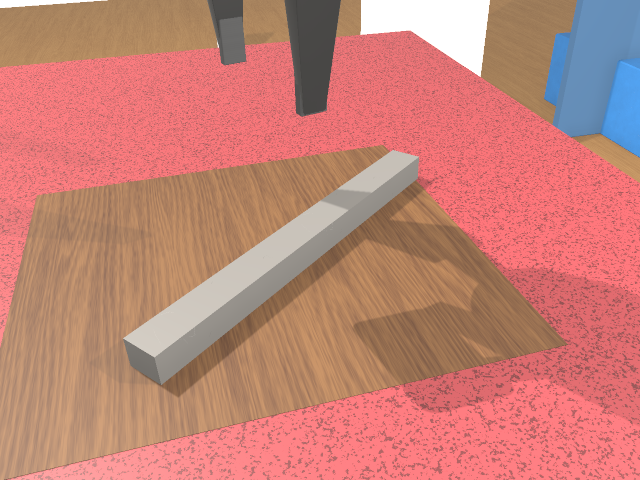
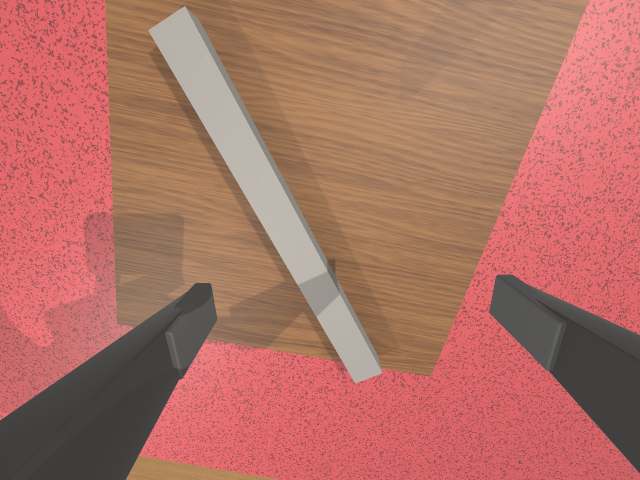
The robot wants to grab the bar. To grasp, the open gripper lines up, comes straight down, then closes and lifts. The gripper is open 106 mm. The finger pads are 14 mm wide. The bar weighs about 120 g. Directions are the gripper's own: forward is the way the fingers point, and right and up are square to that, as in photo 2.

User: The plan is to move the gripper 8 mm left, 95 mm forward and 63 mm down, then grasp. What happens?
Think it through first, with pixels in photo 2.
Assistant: Open fingertips: (261, 307) and (397, 303)
Their height above the table: 12 mm
Way in: clear.
The fingers overlap it by 7 mm from their tips.
Width at the pads: 32 mm
Once gripped, the pads press on it about 20° from head-on.
Weight: about 120 g
Center of mass: (290, 231), 66 mm horizontally from the middle of where it's gripped
That's more twist than the pads can resist.
Answer: It swings in the fingers, since they grip too far from its center of mass.

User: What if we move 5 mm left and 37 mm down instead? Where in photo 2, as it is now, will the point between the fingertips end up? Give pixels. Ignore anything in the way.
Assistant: (340, 375)

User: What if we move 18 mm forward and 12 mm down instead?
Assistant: (348, 300)

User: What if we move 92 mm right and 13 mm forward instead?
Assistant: (566, 275)

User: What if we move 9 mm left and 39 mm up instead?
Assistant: (327, 198)

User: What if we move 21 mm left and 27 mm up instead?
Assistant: (294, 233)

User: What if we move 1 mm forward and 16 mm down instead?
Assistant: (351, 330)

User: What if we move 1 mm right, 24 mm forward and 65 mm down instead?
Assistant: (348, 380)

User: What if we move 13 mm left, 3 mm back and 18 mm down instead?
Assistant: (320, 343)
